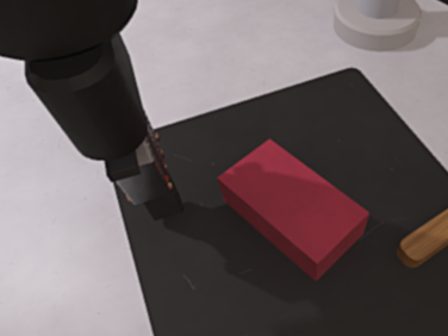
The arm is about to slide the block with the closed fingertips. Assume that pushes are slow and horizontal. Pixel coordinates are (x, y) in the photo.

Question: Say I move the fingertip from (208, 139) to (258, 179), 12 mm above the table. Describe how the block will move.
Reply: It slides along with almost no turn.
